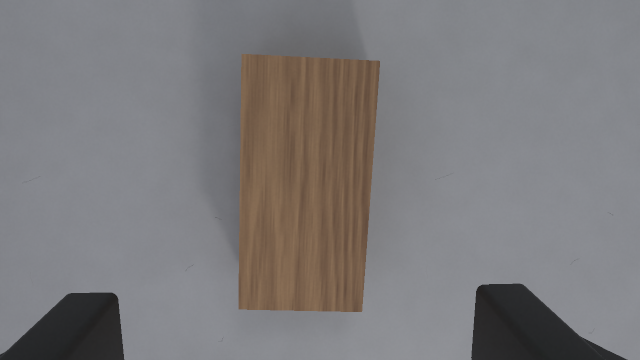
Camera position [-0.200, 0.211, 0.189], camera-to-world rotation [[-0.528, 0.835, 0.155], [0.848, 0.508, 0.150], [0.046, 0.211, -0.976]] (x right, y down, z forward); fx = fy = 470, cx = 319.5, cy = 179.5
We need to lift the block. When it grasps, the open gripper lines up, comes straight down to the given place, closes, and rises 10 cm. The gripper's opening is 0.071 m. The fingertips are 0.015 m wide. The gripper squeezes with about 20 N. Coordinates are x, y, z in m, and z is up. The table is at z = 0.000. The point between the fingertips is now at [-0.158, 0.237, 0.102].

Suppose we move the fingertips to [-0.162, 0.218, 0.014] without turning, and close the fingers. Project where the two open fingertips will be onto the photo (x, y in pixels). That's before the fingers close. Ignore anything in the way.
[167, 178] and [355, 176]

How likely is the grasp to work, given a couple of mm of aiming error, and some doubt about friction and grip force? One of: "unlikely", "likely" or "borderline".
unlikely
